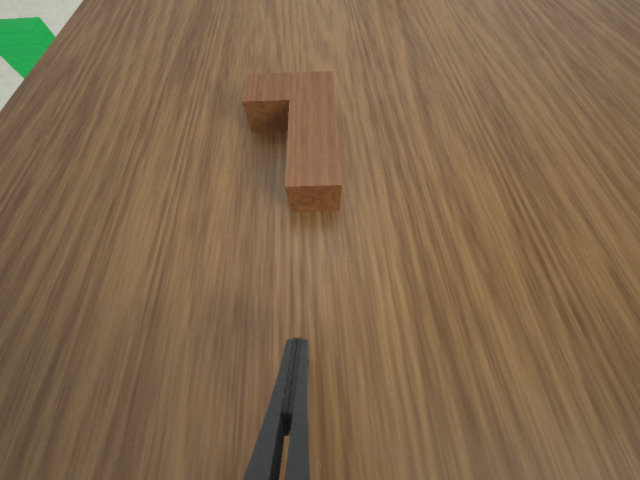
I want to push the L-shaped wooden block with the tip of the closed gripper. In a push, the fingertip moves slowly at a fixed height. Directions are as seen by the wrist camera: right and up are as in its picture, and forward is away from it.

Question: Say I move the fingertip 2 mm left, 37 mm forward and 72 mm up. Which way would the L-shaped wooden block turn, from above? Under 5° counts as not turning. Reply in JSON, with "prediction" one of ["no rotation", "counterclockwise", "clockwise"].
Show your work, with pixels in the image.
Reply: The push goes from [298, 347] to [299, 172].
In the image, it goes mostly up.
The center of mass is at [302, 128]. Projected to the push's height, it's at [301, 121].
The push's line passes through the center of mass.
Pushing up, through the center of mass, slides it with almost no turn.
Answer: {"prediction": "no rotation"}
